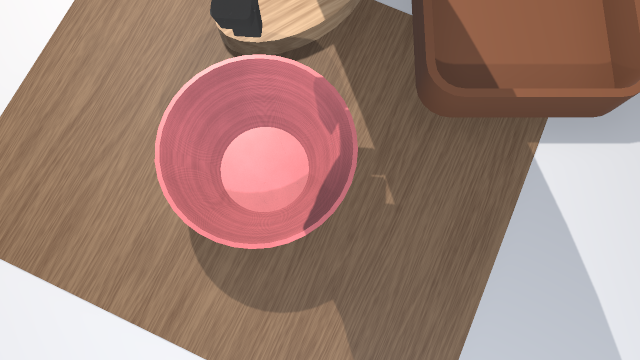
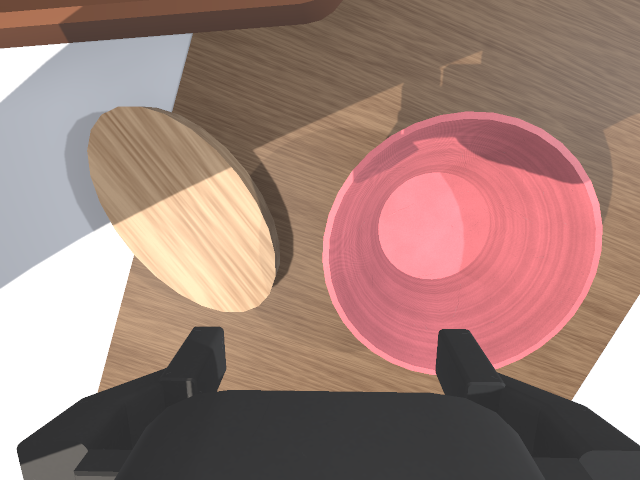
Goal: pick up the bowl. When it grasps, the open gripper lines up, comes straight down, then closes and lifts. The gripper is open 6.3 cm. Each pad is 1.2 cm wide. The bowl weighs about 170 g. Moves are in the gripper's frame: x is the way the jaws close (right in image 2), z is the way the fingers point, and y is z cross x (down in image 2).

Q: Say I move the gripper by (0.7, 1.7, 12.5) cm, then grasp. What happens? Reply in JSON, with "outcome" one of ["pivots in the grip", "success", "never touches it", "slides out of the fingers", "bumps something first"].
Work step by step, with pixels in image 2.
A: Open fingertips: (290, 265) and (396, 265)
Their height above the table: 5.0 cm
Way in: clear.
The fingers overlap it by 1.7 cm from their tips.
Width at the pads: 1.5 cm
Once gripped, the pads press on it about 20° from head-on.
Weight: about 170 g
Center of mass: (442, 237), 6.9 cm horizontally from the middle of where it's gripped
That's more twist than the pads can resist.
Answer: {"outcome": "pivots in the grip"}
